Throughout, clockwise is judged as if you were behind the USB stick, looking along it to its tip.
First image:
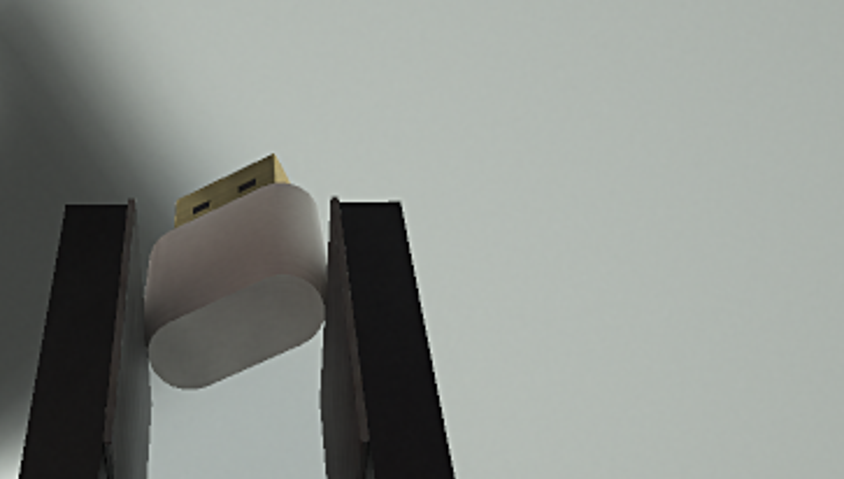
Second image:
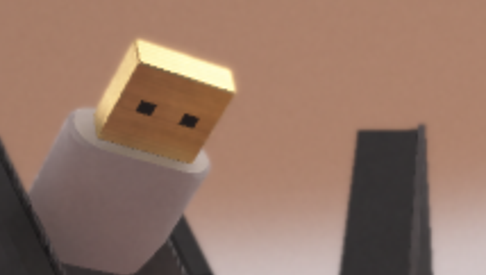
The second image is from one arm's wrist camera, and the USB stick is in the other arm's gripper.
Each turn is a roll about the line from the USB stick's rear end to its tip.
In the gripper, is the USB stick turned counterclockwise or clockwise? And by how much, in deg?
counterclockwise, 26.6°
